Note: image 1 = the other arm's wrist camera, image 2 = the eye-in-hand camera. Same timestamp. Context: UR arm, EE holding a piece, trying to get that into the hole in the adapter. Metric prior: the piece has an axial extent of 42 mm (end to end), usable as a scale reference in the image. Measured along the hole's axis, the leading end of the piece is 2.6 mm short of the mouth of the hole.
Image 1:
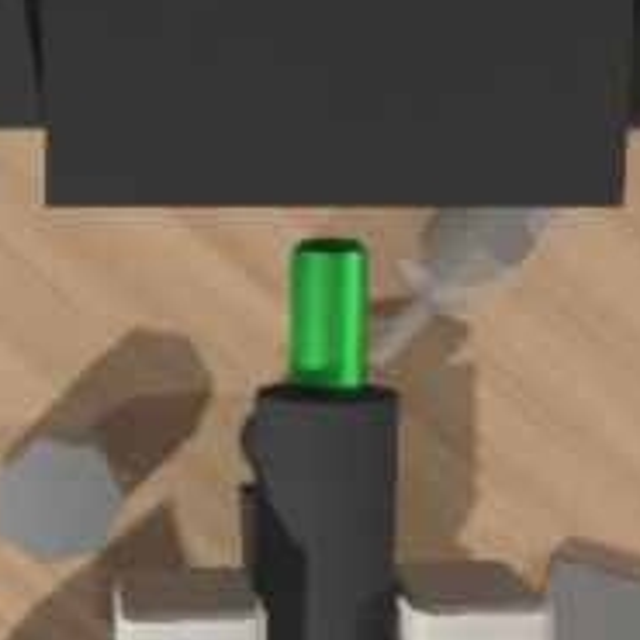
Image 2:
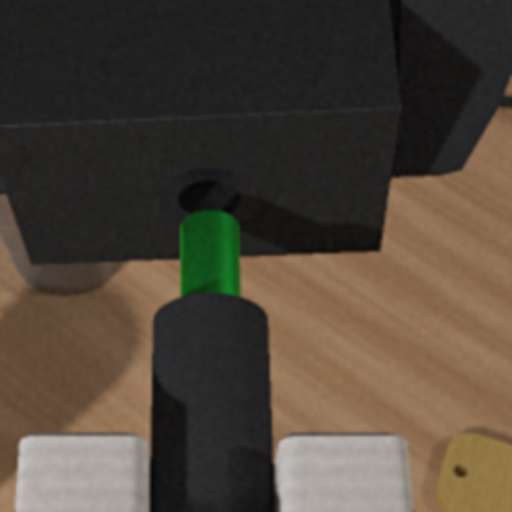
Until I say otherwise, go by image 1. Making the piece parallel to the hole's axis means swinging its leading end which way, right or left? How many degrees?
0 degrees
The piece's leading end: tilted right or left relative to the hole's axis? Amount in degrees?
0 degrees
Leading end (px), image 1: (330, 239)
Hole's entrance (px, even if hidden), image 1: (329, 201)
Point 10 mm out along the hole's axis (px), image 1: (327, 342)
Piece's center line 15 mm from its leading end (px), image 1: (325, 446)
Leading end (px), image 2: (209, 220)
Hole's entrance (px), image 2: (209, 199)
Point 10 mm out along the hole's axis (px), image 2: (210, 289)
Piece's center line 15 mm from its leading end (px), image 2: (211, 362)
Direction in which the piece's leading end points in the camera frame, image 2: [0.00, -0.87, 0.49]
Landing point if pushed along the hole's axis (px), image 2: (209, 197)
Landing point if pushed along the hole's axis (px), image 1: (330, 202)
